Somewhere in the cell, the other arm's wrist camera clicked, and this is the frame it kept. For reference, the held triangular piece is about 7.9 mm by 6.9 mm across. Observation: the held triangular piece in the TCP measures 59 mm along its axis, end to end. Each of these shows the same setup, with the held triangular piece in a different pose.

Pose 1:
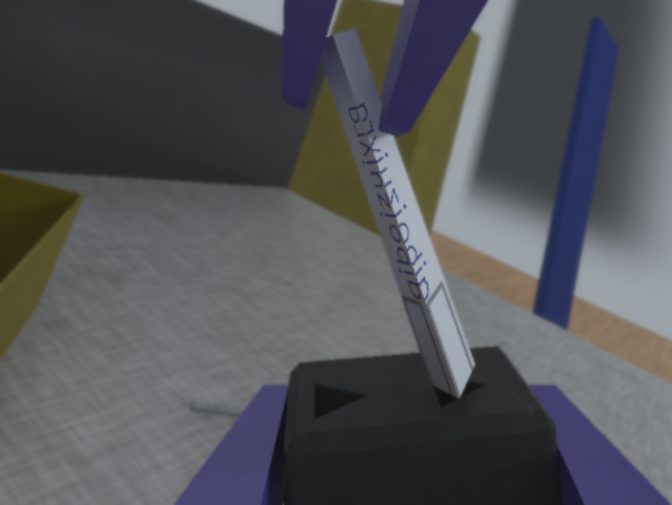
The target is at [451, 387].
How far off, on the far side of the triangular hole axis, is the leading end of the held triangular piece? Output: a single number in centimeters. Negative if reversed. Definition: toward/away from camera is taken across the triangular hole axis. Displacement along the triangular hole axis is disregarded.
-0.2
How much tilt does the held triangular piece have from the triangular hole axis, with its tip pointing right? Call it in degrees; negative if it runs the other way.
18
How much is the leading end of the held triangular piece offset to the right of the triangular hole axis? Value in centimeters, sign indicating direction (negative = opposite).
0.1
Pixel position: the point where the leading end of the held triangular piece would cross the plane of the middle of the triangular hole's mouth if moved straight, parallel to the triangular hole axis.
[455, 393]
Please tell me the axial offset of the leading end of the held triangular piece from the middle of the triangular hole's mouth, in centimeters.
0.2

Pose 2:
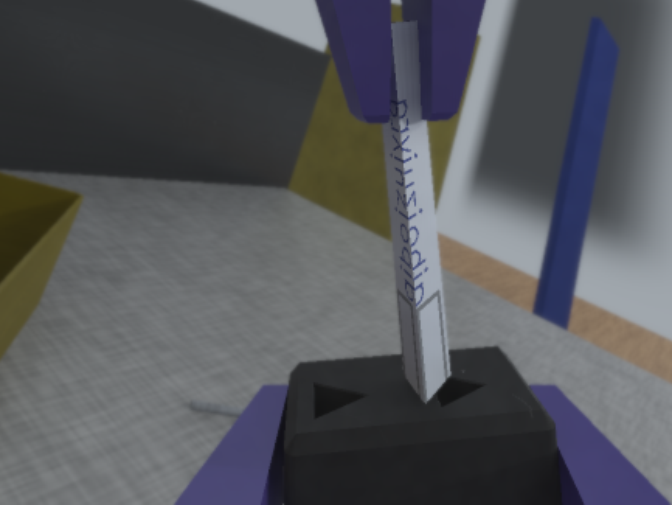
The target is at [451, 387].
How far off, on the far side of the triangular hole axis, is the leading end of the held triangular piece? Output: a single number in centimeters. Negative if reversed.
-0.1
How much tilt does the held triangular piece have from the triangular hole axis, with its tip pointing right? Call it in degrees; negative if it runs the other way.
3
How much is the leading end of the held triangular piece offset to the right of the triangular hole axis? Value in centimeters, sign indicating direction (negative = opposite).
-0.4
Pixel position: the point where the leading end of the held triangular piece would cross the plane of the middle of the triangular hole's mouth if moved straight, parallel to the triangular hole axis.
[426, 389]
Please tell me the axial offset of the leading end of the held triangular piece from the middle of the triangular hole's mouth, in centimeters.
0.1

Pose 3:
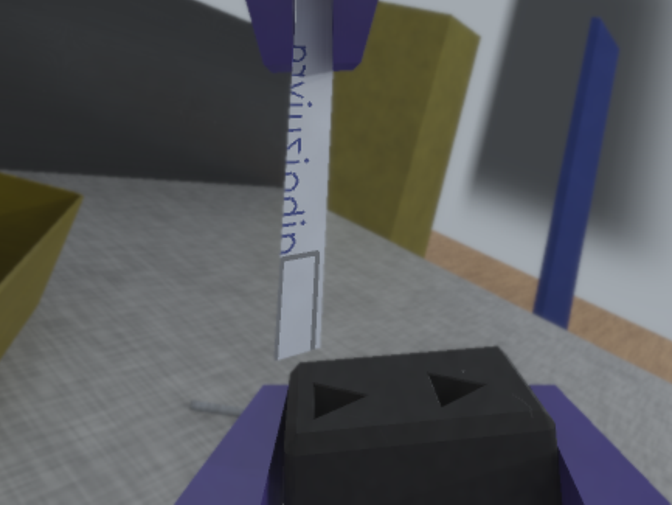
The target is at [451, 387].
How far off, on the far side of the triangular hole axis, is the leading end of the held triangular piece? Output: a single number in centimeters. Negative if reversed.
-0.7
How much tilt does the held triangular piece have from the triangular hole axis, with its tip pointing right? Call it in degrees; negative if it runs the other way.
-3
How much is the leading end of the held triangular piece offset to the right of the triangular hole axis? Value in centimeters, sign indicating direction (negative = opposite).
-2.6
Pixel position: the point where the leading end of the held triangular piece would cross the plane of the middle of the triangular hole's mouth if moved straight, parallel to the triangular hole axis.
[289, 419]
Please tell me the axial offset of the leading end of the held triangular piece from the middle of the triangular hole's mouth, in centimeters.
0.9
